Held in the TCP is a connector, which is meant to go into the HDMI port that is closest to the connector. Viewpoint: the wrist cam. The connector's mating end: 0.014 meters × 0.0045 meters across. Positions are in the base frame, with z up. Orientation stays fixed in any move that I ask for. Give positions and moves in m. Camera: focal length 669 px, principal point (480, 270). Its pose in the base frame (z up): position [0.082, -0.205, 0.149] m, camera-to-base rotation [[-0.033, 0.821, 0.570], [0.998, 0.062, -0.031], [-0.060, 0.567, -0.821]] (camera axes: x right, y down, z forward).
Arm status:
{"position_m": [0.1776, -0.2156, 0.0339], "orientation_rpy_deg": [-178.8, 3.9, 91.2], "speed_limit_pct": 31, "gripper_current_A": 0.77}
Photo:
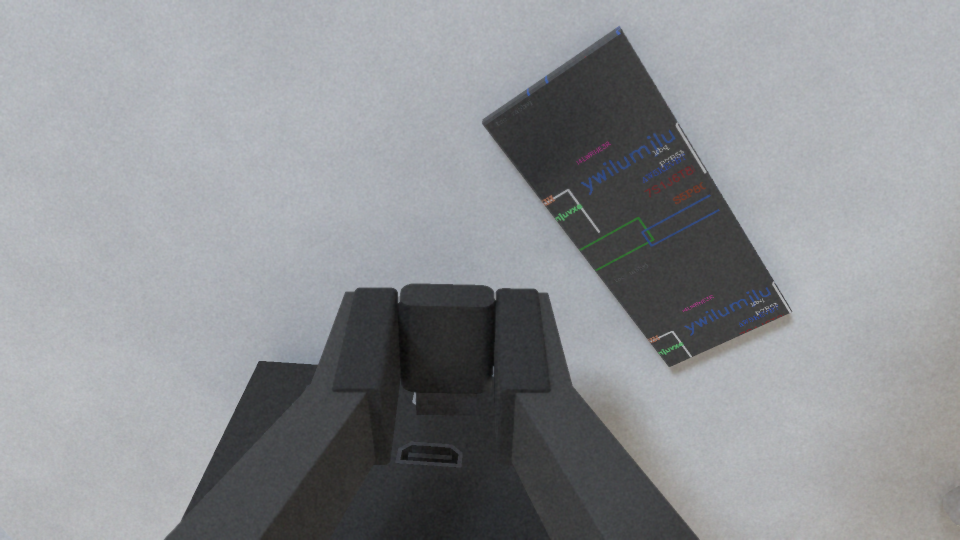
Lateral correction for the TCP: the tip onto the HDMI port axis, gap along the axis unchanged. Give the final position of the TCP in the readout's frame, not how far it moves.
[0.1776, -0.2200, 0.0320]
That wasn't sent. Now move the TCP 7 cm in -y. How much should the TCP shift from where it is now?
[0.0000, -0.0700, 0.0000]
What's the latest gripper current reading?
0.77 A
